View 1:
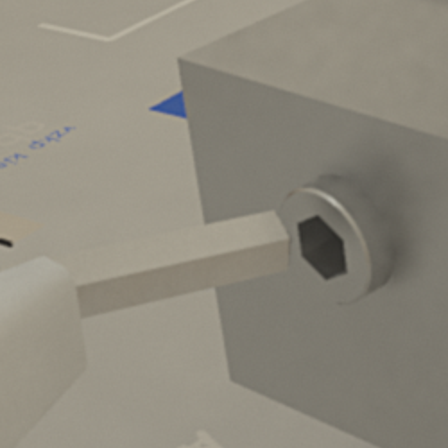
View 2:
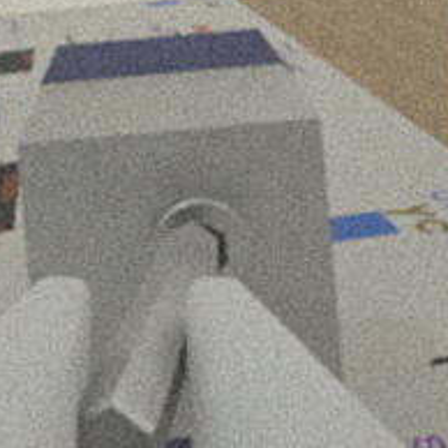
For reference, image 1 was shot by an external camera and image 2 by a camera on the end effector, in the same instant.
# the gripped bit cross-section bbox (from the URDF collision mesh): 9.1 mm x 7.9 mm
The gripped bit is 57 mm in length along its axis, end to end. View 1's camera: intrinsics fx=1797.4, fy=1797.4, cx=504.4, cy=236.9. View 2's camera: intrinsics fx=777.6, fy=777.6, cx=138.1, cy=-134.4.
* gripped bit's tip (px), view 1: (275, 241)
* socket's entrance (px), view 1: (322, 248)
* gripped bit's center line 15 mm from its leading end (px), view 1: (173, 263)
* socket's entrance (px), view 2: (201, 250)
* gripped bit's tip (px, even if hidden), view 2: (192, 250)
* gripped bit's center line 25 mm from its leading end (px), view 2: (168, 311)
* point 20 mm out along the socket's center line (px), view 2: (213, 320)
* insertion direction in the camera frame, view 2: [0.00, 0.00, 1.00]
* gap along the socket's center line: 6 mm
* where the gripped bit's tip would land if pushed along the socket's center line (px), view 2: (189, 231)
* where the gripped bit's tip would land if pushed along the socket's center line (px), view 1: (310, 221)
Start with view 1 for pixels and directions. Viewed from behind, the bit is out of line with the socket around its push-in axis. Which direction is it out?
Clockwise
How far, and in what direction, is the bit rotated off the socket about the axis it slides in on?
5.2 degrees clockwise
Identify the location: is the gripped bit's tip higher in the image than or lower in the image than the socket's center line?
higher
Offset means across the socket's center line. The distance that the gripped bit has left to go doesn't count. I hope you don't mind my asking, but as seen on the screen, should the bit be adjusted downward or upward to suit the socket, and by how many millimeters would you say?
Downward, 4 mm
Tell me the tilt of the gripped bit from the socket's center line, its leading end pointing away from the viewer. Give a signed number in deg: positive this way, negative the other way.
-2.6
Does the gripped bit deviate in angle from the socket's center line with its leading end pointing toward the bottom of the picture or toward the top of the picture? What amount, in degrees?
14.4° down
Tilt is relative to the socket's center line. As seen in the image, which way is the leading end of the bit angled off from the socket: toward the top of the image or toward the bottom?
bottom
